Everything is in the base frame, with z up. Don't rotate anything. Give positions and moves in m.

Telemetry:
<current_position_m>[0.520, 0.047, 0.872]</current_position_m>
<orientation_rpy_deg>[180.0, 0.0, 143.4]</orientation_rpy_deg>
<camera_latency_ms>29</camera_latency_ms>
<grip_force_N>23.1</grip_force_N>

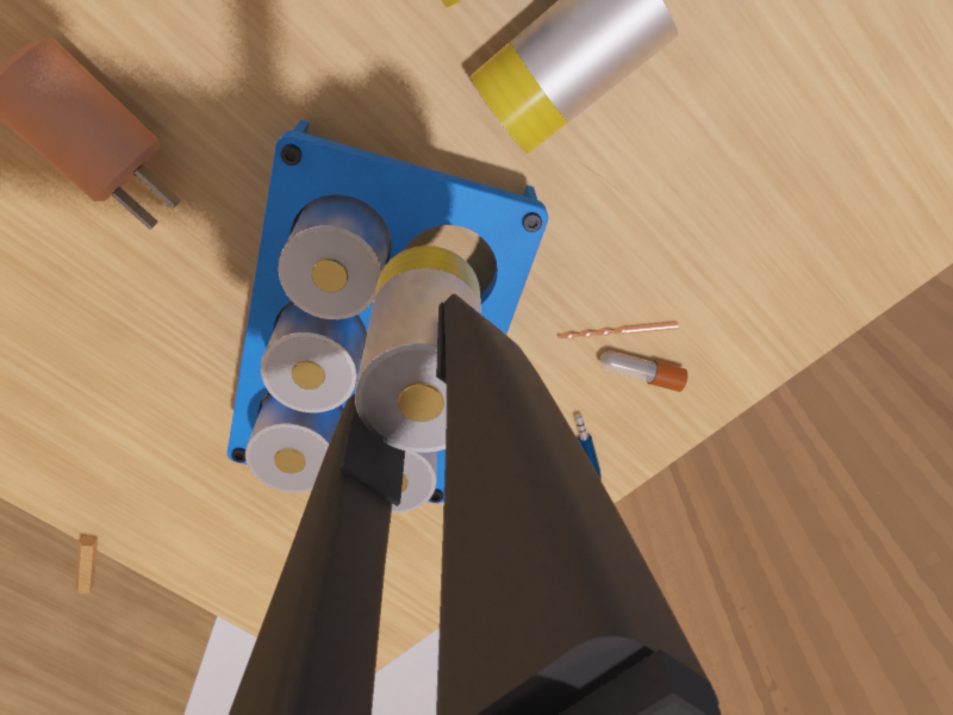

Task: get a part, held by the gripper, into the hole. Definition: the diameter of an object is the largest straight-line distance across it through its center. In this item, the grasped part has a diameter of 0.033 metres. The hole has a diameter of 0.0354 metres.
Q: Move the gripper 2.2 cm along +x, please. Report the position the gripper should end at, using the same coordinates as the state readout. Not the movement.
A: [0.542, 0.047, 0.872]

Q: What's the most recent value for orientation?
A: [180.0, 0.0, 143.4]
